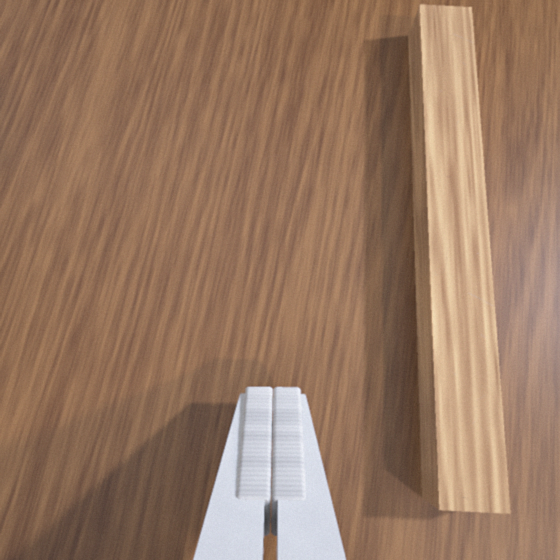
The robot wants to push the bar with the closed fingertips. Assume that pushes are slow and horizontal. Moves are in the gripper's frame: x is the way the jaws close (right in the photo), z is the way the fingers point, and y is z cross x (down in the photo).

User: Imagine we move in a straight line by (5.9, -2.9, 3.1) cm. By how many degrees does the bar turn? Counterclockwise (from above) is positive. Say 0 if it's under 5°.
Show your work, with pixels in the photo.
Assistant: The push goes from (272, 405) to (478, 257).
In the photo, it goes mostly right.
The center of mass is at (449, 227).
The push's line passes below the center of mass.
Pushing right, below the center of mass, turns it counterclockwise.
Answer: 19

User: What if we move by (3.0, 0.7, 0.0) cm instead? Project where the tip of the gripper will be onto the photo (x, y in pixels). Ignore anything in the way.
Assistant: (381, 423)

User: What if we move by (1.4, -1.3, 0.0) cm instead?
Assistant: (331, 370)

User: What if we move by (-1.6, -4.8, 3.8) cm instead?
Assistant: (219, 180)
